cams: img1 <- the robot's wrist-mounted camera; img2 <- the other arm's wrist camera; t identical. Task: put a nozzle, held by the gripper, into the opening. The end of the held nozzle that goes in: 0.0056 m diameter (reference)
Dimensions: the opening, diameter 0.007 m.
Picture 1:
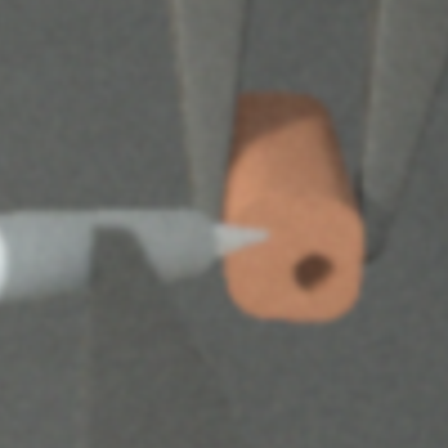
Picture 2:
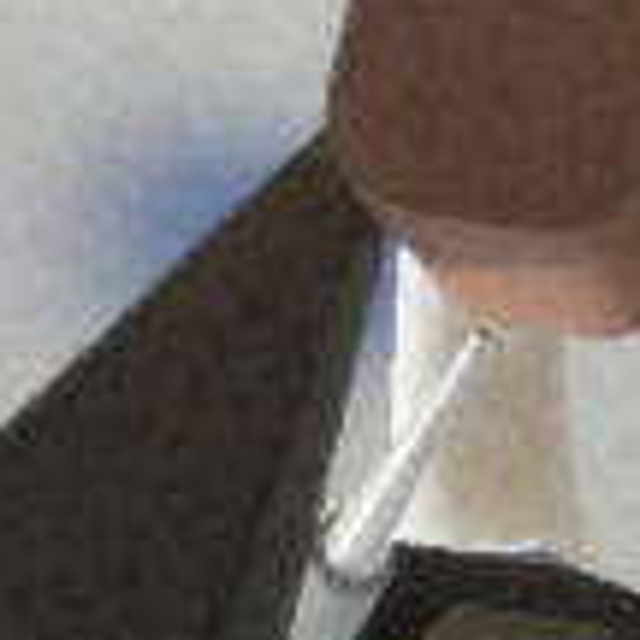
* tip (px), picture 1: [265, 235]
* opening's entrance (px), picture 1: [314, 273]
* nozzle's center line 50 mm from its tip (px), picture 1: [157, 245]
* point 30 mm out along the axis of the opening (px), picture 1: [338, 391]
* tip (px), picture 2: [482, 333]
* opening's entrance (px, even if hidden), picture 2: [611, 165]
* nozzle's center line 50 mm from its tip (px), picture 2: [319, 609]
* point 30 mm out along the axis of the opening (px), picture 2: [636, 242]
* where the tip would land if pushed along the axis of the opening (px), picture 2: [463, 309]
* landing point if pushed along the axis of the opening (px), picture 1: [259, 198]
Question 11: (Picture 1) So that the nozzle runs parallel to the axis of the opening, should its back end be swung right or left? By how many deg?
right, 14.1°
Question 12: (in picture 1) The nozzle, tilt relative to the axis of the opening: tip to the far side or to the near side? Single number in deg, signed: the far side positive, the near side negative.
30.8
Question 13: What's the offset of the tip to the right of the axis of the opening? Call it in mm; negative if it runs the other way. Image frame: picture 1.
-6.4
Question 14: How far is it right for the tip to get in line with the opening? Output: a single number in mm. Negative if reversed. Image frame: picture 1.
6.4
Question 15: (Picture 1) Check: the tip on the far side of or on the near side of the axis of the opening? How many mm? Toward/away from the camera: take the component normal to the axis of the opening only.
near side, 14.3 mm
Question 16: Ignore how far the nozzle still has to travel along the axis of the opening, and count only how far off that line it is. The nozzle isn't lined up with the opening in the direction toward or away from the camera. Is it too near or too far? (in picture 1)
Too near
